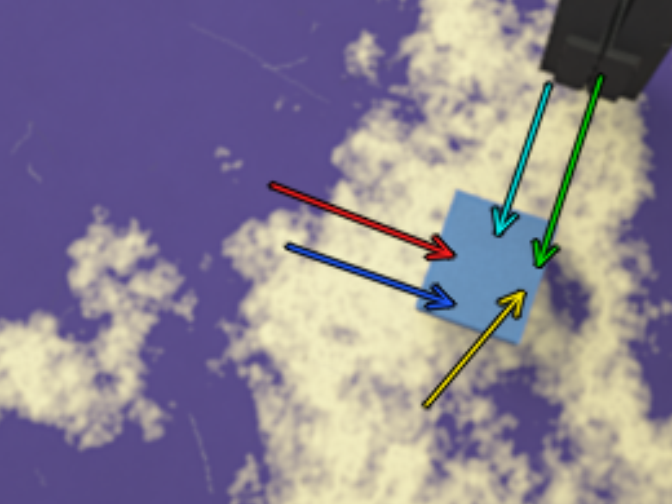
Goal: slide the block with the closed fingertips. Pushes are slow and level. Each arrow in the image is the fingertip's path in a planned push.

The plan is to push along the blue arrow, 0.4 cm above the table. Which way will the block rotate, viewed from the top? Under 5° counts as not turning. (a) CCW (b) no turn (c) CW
a
